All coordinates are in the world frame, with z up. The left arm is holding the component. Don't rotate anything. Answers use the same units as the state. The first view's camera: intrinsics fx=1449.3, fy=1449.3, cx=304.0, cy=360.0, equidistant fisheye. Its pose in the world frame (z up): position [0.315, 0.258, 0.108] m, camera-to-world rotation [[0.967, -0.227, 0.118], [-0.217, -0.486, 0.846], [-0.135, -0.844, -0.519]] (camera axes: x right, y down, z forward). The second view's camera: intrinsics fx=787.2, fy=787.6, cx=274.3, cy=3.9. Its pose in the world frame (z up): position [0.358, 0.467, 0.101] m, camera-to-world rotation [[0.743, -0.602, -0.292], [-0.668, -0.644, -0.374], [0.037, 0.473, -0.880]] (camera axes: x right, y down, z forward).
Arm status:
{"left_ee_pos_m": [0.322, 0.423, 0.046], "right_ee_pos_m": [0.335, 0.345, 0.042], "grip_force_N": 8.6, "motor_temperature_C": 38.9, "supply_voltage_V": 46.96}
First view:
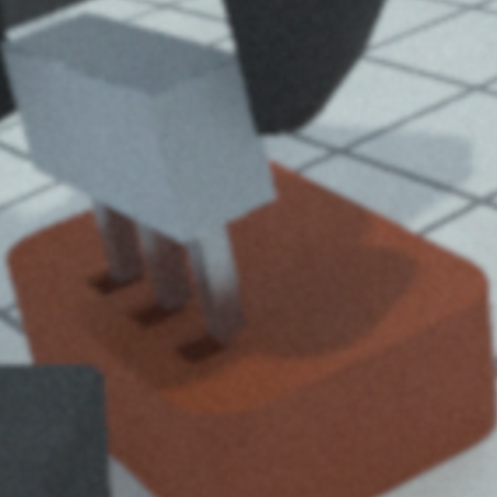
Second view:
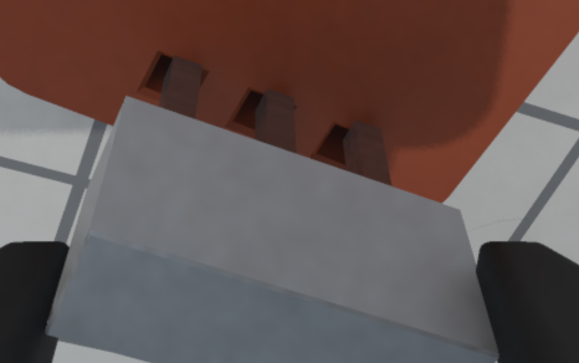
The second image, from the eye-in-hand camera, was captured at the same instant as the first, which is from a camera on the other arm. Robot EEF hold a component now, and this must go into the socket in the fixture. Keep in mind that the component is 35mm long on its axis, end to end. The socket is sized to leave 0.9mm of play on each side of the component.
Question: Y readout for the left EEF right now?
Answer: 0.423 m

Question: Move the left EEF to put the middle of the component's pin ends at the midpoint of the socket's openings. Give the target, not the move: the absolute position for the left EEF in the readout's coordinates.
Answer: [0.319, 0.422, 0.045]

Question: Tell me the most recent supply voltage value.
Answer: 46.96 V

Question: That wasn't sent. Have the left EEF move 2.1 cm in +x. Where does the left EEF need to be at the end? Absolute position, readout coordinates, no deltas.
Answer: [0.343, 0.423, 0.046]
